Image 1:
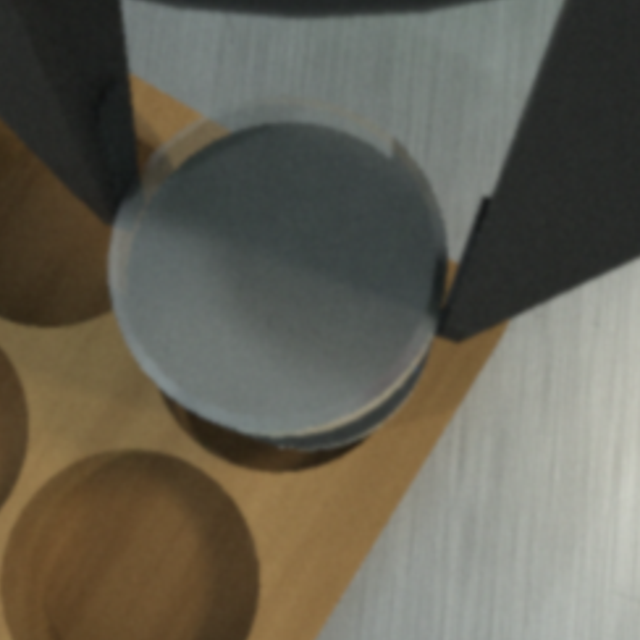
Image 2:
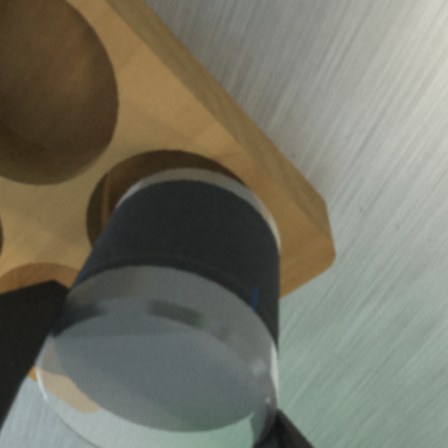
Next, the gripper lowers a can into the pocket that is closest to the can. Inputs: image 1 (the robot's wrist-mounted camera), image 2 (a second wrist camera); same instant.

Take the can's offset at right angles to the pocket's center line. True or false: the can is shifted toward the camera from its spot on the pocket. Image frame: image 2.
True

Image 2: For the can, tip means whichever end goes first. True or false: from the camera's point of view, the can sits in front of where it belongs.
True

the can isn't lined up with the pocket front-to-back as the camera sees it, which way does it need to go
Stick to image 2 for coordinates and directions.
back, away from the camera

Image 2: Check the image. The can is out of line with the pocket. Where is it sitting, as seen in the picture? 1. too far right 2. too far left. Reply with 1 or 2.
1
